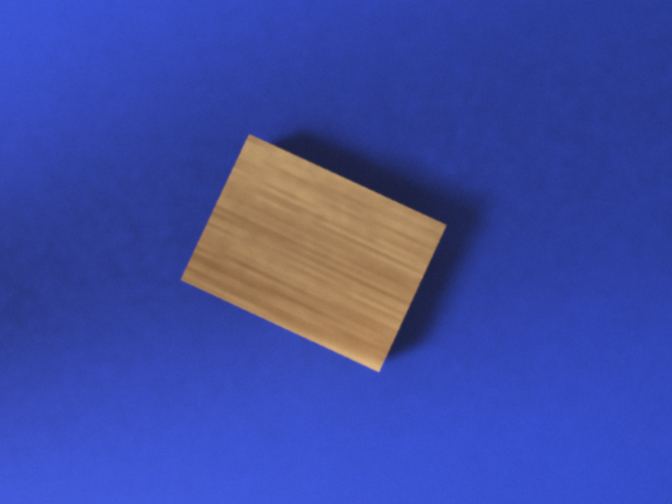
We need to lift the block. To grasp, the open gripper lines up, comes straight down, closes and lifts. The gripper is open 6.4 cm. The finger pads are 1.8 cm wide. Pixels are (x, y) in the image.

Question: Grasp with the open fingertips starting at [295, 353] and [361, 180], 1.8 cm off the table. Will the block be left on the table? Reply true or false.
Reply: false
